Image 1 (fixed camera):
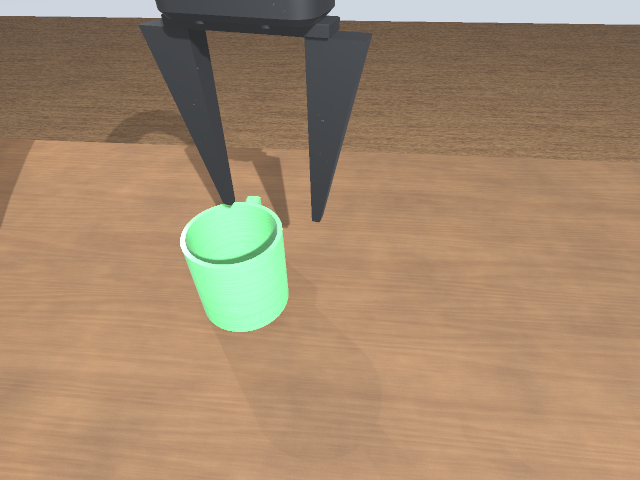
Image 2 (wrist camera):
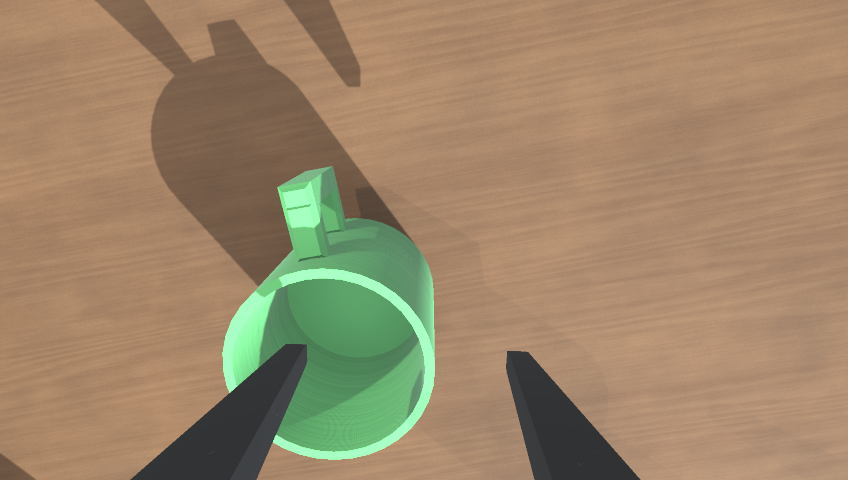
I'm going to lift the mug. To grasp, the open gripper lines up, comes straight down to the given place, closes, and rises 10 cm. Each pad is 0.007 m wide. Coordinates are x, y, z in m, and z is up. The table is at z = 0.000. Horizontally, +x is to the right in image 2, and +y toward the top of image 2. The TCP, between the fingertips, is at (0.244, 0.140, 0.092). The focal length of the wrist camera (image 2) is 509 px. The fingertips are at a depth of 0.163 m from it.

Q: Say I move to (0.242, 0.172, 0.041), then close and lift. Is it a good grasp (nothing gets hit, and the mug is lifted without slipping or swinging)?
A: No.

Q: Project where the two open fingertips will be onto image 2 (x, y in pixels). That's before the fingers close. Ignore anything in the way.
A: (326, 218) and (486, 223)

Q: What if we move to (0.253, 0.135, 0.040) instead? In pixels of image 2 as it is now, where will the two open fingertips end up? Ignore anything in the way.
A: (359, 304) and (510, 308)

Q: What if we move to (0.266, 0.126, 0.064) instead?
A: (385, 350) and (553, 356)

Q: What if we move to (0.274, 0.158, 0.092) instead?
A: (400, 297) and (607, 304)

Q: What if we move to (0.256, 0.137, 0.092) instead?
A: (343, 360) and (542, 366)

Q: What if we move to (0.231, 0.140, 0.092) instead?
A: (265, 352) and (465, 358)

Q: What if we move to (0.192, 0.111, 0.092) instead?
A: (159, 428) and (349, 434)

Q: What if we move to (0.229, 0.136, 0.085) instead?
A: (267, 349) and (457, 355)
